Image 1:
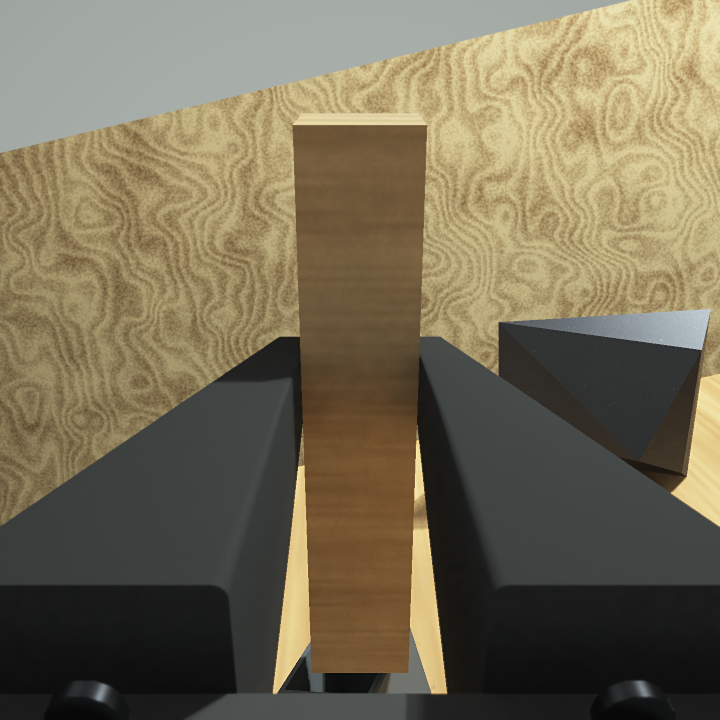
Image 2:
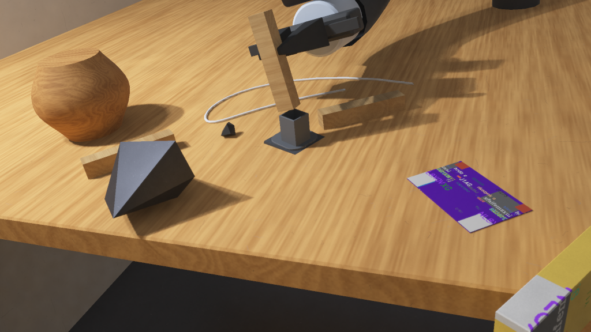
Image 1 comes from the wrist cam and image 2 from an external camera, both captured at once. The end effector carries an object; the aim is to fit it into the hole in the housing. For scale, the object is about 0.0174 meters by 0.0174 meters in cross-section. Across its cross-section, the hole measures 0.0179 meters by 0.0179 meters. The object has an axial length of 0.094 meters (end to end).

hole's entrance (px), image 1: [343, 658]
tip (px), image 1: [359, 636]
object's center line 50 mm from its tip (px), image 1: [359, 402]
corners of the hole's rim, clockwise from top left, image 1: [323, 627], [400, 629], [366, 695], [284, 689]
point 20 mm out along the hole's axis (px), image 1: [312, 572]
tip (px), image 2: [289, 108]
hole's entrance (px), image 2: [293, 114]
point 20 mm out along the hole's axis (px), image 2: [292, 95]
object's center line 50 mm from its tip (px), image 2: [274, 59]
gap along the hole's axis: 5.3 mm
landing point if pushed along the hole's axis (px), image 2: [289, 112]
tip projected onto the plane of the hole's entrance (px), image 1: [367, 659]
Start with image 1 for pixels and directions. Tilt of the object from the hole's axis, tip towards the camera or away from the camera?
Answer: away
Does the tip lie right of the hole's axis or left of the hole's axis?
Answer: right
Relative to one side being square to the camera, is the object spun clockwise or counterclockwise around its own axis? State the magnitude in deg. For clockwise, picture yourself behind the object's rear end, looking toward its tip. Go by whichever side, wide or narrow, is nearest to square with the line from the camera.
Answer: 0°
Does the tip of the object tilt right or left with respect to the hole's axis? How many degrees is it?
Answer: left, 14°
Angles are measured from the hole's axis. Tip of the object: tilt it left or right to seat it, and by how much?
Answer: Right by 14°
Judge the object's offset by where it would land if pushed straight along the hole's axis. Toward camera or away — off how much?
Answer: 3.1 mm toward the camera.
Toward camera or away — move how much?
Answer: 3.1 mm away from the camera.
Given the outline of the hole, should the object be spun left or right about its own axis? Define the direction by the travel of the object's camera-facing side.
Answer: left
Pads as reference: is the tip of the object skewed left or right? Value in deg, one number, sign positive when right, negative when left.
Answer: 0
